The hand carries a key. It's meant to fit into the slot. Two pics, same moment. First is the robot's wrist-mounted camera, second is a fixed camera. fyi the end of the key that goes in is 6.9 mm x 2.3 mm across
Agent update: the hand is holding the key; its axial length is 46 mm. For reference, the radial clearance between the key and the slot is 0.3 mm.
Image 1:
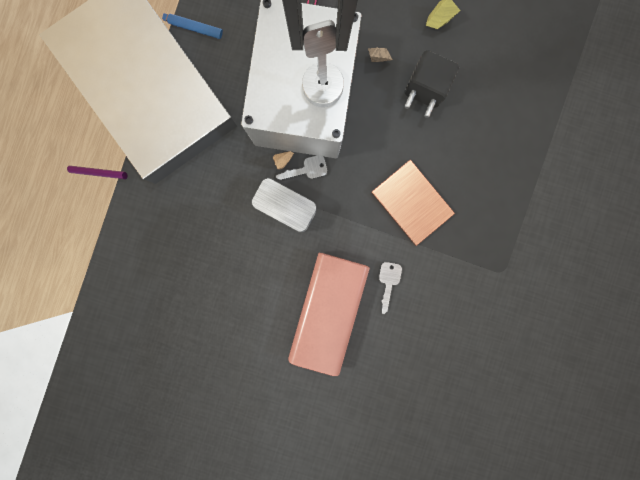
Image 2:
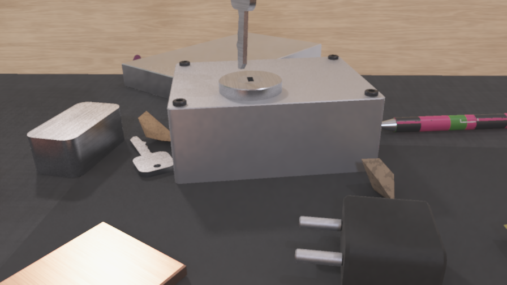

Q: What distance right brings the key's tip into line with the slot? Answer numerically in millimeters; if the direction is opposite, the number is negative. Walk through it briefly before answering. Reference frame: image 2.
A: Tip at (241, 68), slot at (250, 79)
Gap along the axis ≈ 5.5 mm
Pushed straight in, it lands at (241, 79)
Its miss has a component of 8.9 px left
Scale that way ≈ 2.05 px/mm
Offset = 8.9 / 2.05 = 4.3 mm
Answer: 4.3
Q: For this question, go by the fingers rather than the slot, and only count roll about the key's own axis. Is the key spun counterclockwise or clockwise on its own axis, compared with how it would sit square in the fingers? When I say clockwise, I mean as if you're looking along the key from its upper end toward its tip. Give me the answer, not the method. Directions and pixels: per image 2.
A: Counterclockwise
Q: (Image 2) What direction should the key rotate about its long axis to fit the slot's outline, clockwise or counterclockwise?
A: Clockwise
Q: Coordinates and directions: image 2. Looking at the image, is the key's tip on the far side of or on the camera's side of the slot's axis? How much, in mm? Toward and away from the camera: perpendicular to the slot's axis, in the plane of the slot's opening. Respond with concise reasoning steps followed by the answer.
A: Image 2: tip at (241, 68), slot at (250, 79)
Image 1: tip at (322, 83), slot at (323, 82)
Let g be the gap along the axis, d the offset away from image 2's camera, and s the offset to the right in image 2
s ≈ -4.3 mm
In image 2 it looks 5.1 mm out along the axis: 0.95 g + 0.3 d = 5.1
In image 1 it looks -0.6 mm across the axis (right is positive): -0.98 d + 0.2 s = -0.6
Solving: g = 5.5 mm, d = -0.3 mm
Answer: Camera's side, 0.3 mm
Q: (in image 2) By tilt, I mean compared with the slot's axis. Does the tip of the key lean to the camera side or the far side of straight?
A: It leans to the camera side, by 4°.
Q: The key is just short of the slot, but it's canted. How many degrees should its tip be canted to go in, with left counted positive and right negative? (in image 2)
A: -3°
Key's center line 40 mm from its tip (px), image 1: (319, 35)
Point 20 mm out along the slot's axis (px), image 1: (323, 63)
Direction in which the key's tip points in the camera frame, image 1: [0.05, 0.08, 1.00]
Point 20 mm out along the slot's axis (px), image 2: (249, 38)
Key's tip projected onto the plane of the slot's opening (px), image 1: (322, 88)
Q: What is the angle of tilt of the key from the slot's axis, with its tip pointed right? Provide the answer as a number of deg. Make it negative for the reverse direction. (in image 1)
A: 3
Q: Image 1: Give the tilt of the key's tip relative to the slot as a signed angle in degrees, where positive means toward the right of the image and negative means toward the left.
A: +3°
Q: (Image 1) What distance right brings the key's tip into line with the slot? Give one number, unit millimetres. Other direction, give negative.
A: 0.7
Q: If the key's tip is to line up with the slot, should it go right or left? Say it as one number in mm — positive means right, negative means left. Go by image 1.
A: 0.7
